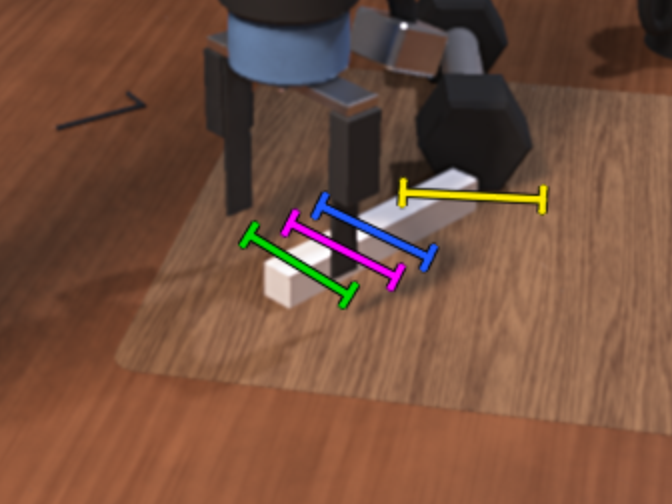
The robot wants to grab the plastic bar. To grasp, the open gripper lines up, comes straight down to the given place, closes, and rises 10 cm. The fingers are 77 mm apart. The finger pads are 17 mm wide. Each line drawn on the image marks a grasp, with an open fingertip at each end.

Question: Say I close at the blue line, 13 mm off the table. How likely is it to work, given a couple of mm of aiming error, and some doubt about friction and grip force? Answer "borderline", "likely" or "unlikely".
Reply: likely
